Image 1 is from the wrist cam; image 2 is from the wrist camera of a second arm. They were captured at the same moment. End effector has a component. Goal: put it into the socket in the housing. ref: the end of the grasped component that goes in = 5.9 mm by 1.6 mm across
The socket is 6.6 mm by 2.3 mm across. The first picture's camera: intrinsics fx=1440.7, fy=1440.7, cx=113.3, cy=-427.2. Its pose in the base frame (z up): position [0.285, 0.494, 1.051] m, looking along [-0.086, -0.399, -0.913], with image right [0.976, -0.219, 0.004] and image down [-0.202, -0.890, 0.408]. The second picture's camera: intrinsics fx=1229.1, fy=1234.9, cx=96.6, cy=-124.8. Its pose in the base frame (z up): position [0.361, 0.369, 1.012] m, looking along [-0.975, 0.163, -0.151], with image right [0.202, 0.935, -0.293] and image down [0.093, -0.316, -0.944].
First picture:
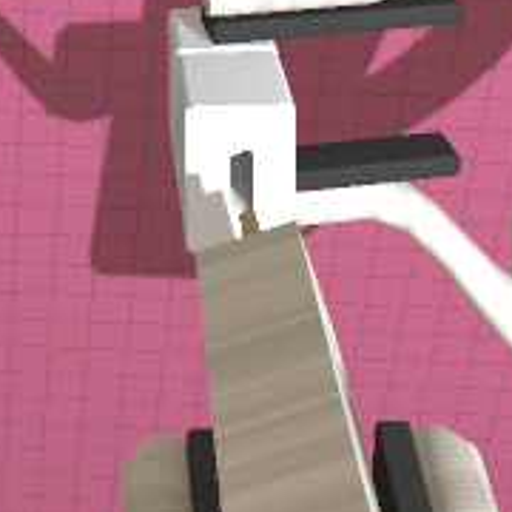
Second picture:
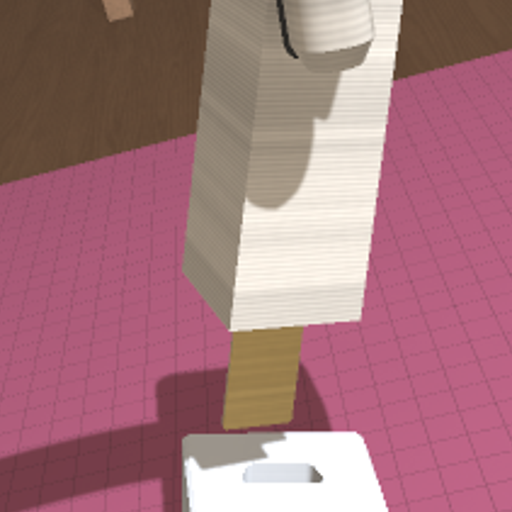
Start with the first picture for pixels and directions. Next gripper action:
Tilt the component's rear end 6° farther from the camera, pivoting on its tip. Twist it 18° clockwise, as seen from its rear end. Move the component 2.4 mm closer to the camera. Then guide it straight in.
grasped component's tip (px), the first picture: (253, 234)
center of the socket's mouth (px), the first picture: (241, 181)
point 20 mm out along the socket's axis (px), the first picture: (270, 313)
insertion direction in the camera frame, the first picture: [-0.03, -0.13, 0.99]
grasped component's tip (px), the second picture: (253, 420)
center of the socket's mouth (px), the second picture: (281, 473)
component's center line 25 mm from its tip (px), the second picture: (290, 112)
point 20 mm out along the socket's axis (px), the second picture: (287, 238)
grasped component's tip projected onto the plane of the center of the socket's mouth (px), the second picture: (252, 478)
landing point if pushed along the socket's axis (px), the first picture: (247, 203)
